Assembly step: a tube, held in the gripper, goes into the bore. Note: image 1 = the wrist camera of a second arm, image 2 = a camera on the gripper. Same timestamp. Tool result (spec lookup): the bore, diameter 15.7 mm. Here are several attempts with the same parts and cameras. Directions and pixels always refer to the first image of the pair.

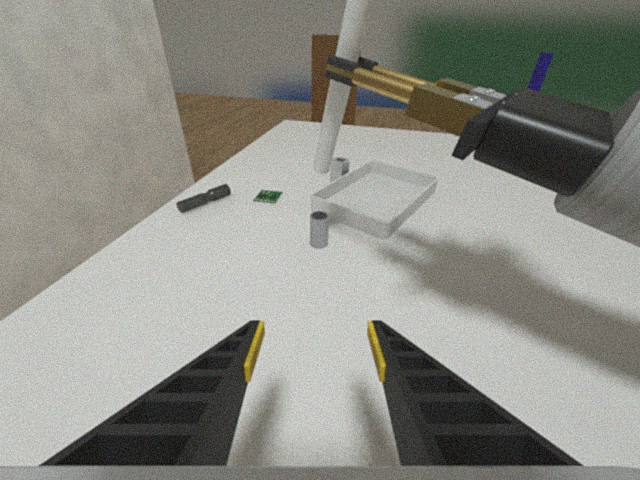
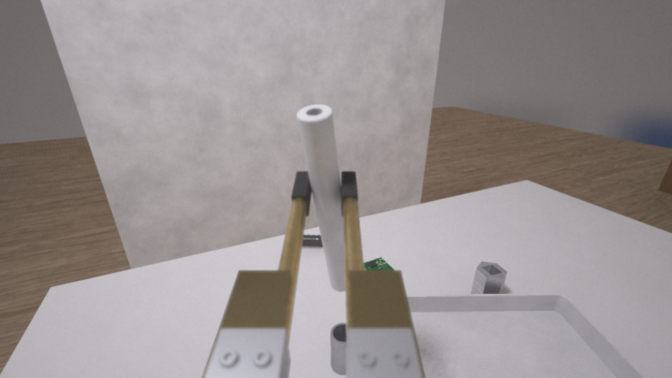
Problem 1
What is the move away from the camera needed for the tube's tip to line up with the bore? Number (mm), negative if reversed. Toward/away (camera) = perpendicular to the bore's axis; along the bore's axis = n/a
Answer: 2
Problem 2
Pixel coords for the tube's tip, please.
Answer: (321, 168)
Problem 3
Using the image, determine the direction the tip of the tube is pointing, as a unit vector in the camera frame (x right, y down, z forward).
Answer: [-0.19, 0.64, 0.75]
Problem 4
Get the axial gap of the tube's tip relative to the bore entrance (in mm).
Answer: 49 mm

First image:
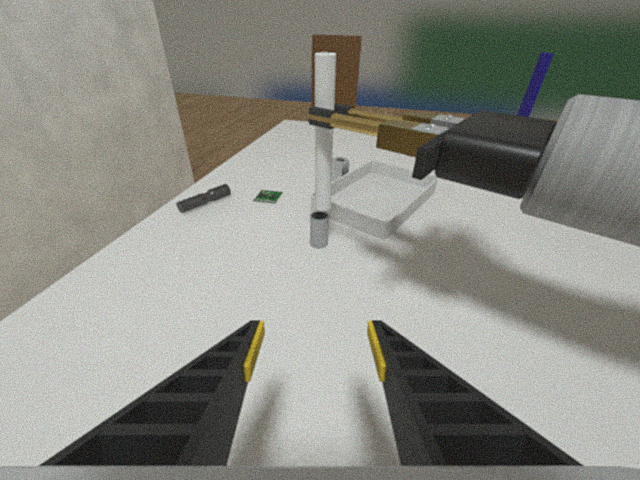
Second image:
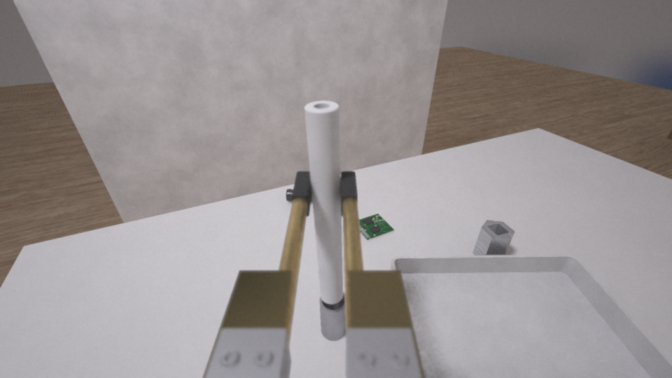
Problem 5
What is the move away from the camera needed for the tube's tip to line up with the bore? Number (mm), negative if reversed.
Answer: 3
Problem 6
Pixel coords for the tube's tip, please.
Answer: (322, 206)
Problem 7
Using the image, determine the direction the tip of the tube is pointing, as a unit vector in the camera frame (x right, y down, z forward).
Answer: [-0.01, 0.81, 0.59]
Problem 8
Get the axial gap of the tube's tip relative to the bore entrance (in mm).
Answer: 12 mm

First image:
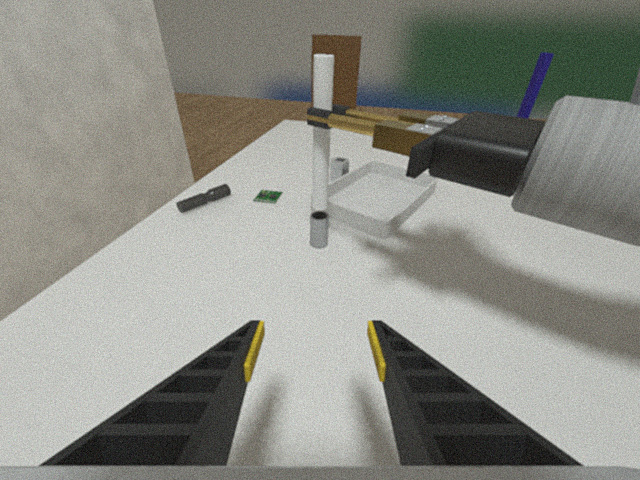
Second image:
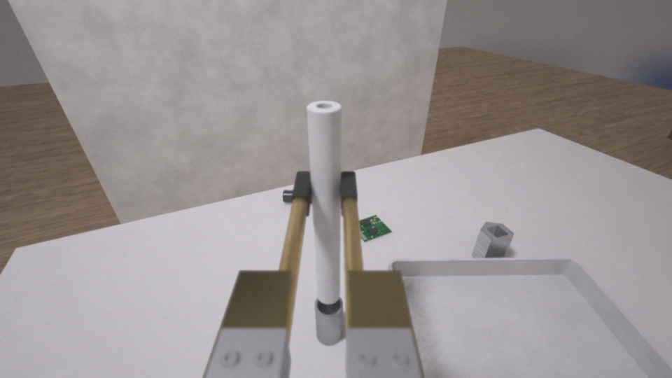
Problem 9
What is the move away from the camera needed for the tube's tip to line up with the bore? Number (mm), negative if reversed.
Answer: 0
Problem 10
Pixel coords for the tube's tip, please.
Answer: (319, 206)
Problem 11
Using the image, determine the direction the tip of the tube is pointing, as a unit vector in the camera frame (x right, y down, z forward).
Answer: [-0.02, 0.82, 0.57]
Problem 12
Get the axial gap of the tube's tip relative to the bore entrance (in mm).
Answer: 10 mm

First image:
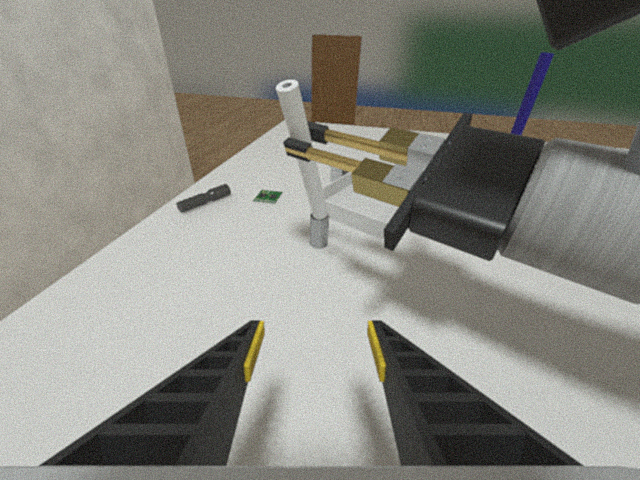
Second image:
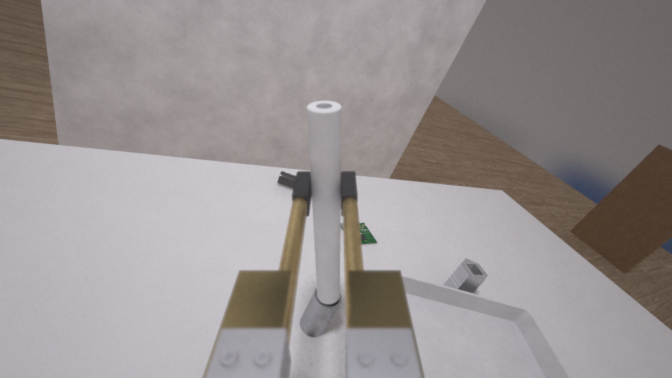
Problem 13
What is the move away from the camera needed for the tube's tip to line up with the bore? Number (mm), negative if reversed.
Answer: 2
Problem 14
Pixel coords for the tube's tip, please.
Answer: (320, 213)
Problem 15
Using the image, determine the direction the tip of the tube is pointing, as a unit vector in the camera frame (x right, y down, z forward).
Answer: [0.18, 0.60, 0.78]
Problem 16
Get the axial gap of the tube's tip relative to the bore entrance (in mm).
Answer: 3 mm
